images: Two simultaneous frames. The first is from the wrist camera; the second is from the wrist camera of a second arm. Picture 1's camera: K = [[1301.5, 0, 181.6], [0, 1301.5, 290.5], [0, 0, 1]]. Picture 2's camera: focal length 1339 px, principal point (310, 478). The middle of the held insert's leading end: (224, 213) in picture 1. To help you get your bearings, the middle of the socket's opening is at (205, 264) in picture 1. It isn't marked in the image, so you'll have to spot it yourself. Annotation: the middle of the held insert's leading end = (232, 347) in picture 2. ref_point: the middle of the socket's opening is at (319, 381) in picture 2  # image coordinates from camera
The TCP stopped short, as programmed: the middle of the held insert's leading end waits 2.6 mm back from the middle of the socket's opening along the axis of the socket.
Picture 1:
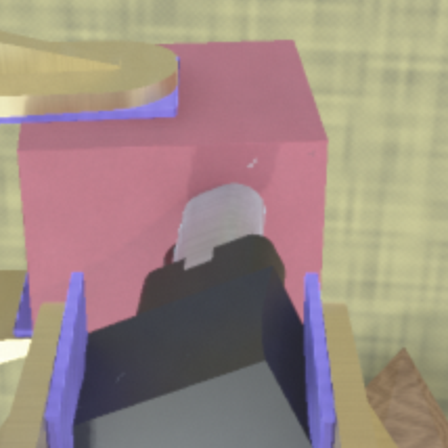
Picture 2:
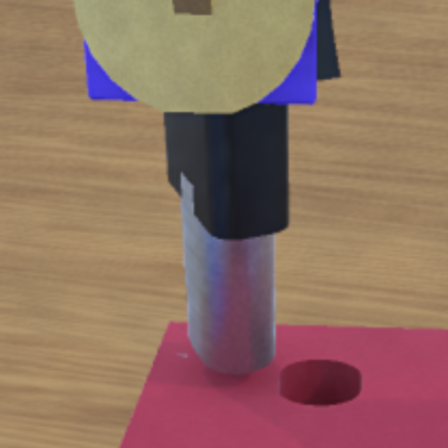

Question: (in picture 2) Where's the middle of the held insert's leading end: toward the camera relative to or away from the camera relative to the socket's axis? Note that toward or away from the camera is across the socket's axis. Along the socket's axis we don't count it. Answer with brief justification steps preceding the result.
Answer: Picture 2: tip at (232, 347), socket at (319, 381)
Picture 1: tip at (224, 213), socket at (205, 264)
Let g be the gap along the axis, d the offset away from picture 2's camera, and s the offset to the right in picture 2
s ≈ -9.4 mm
In picture 2 it looks 3.5 mm out along the axis: 0.92 g + 0.4 d + 0.01 s = 3.5
In picture 1 it looks 3.4 mm across the axis (right is positive): 1.0 d - 0.03 s = 3.4
Solving: g = 2.6 mm, d = 3.1 mm
=> away
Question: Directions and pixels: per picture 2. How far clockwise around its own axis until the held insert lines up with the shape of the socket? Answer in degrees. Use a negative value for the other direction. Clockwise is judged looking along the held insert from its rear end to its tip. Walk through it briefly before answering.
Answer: Across its tip, its midline runs from (198, 355) to (266, 340)
Matched to the socket, that would run from (196, 346) to (268, 348)
So it's rolled about 25° counterclockwise
=> 25
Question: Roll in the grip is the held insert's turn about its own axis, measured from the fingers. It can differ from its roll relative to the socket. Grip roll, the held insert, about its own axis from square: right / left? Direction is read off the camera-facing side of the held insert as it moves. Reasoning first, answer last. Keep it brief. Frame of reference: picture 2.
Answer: Across its tip, its midline runs from (198, 355) to (266, 340)
Square in the fingers, that would run from (196, 346) to (268, 348)
So it's rolled about 25° right
=> right
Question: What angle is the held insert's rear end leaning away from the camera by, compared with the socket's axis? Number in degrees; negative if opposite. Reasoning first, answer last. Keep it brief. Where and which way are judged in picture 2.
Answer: If it were straight, the held insert would be seen about 68° from end-on
It's seen about 59° from end-on
Its rear end leans 68 - 59 = 9° toward the camera, so its tip points away from the camera
=> -9
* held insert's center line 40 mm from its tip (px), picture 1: (197, 386)
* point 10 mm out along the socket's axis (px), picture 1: (210, 302)
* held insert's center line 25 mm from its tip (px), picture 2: (223, 125)
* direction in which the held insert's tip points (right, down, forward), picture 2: [0.00, 0.80, 0.60]
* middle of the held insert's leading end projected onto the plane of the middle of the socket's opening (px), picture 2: (232, 370)
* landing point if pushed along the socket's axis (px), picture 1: (222, 204)
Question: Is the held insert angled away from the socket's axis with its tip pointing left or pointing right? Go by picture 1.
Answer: right
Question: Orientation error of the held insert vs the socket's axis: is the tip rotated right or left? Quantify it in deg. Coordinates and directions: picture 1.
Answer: right, 9°
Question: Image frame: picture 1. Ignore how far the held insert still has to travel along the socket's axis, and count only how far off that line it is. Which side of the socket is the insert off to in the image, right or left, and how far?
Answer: Right, 3.5 mm
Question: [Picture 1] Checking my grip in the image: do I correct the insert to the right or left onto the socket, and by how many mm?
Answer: Left, 3.5 mm
